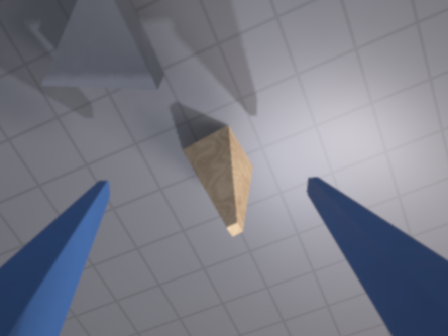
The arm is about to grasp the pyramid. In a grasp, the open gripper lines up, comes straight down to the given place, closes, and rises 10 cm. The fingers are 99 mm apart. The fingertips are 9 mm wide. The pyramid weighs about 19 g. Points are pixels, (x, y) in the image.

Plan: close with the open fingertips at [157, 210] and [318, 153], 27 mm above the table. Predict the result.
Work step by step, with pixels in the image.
Way in: clear.
The fingers overlap it by 40 mm from their tips.
Width at the pads: 23 mm
Once gripped, the pads press on it about 15° from head-on.
Weight: about 19 g
Center of mass: [221, 173], 4 mm horizontally from the middle of where it's gripped
The pads can hold that.
Answer: It's held firmly, and lifts cleanly.
